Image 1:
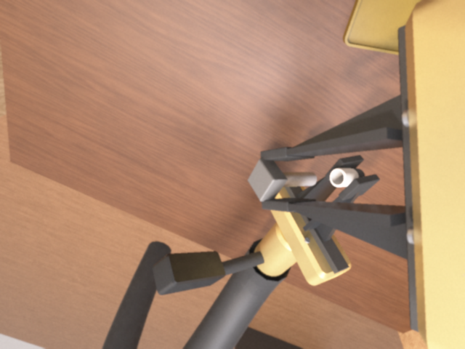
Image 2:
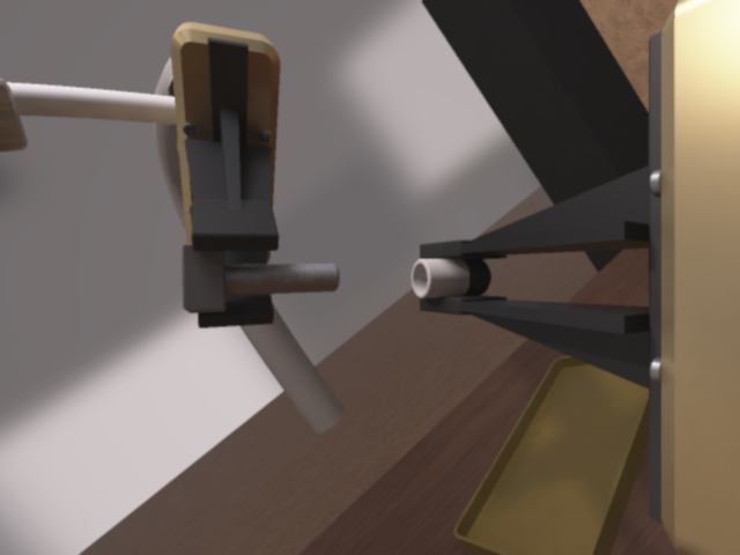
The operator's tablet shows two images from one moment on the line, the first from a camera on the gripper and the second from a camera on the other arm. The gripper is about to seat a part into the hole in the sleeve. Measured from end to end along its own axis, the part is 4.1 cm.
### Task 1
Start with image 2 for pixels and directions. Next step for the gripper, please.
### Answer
Shift the part 1 mm toward the bottom of the picture and 1 mm toward the viewer. Then push it straight in.
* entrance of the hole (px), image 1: [337, 177]
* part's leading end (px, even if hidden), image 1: [312, 178]
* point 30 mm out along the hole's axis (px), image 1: [306, 178]
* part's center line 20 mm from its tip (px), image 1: [288, 179]
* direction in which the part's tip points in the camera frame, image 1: [0.84, -0.01, 0.54]
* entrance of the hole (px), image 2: [419, 278]
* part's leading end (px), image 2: [336, 277]
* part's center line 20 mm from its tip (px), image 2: [267, 279]
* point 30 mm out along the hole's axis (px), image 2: [328, 281]
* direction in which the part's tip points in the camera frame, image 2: [0.94, -0.02, 0.34]
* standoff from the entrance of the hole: 27 mm
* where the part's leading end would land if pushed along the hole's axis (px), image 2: [417, 275]
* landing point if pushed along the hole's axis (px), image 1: [339, 177]
